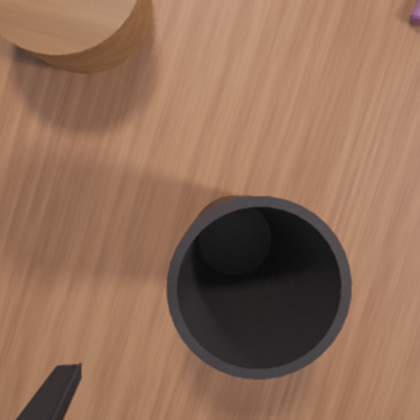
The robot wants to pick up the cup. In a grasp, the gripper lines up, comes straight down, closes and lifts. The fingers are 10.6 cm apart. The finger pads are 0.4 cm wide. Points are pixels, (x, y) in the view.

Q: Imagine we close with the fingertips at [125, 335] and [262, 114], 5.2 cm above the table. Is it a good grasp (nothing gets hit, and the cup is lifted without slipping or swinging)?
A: No.
